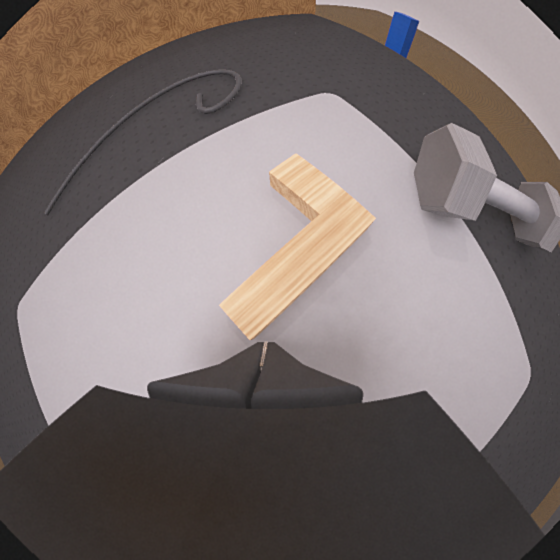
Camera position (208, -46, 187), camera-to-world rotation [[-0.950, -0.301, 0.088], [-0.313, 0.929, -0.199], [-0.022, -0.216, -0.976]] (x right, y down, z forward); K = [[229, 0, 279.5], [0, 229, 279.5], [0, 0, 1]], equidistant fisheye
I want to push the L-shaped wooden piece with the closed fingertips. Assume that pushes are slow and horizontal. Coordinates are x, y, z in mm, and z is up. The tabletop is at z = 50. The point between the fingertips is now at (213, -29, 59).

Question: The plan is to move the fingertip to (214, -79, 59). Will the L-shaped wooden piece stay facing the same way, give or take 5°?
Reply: No

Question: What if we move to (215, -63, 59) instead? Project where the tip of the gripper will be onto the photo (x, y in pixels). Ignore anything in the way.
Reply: (281, 296)

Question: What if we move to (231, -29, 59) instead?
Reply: (235, 344)

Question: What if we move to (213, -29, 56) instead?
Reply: (267, 355)

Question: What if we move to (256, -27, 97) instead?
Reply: (164, 332)

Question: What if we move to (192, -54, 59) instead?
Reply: (315, 324)
